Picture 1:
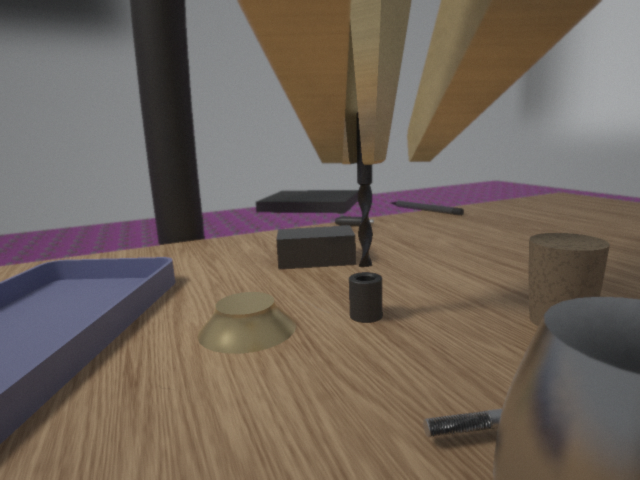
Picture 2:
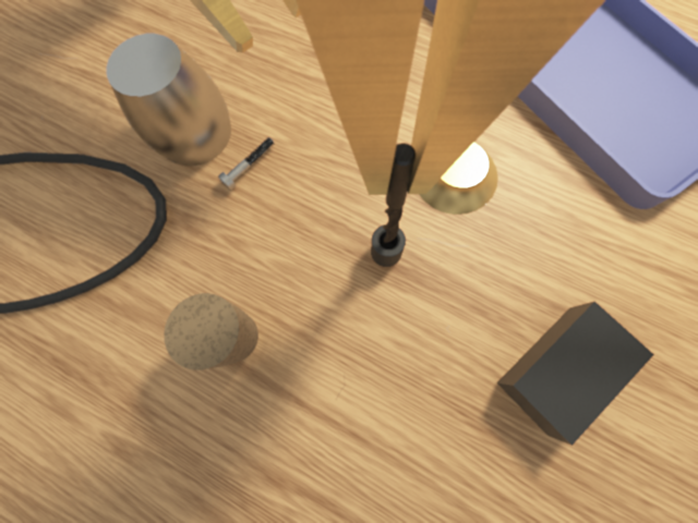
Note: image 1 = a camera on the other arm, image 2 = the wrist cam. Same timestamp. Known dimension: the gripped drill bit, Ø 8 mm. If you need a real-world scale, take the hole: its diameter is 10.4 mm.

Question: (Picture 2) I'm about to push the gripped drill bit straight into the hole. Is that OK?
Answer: Yes. It's lined up and straight, so slide it straight in.
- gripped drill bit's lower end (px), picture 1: (365, 266)
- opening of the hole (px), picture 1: (365, 277)
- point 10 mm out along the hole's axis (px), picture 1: (365, 259)
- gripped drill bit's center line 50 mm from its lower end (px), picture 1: (364, 173)
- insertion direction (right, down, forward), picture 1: [0.04, 0.97, 0.25]
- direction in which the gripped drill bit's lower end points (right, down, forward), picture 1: [0.03, 0.97, 0.25]
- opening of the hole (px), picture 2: (388, 239)
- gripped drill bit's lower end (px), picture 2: (389, 236)
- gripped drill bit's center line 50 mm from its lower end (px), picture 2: (396, 195)
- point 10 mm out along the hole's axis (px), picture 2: (389, 233)
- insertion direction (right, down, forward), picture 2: [0.04, 0.26, 0.96]
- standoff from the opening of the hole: 6.4 mm
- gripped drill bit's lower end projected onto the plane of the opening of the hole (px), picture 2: (388, 240)
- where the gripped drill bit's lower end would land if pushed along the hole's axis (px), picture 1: (365, 277)
